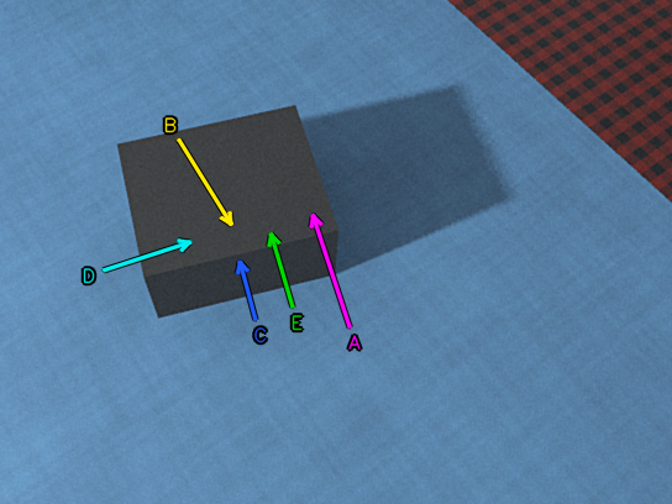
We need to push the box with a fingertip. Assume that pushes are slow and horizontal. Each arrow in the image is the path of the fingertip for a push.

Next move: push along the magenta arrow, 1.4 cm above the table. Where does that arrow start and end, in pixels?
From [349, 326] to [313, 215]

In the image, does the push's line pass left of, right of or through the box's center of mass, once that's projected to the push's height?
Right of it

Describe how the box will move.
It slides, and turns counterclockwise by about 30° (seen from above).
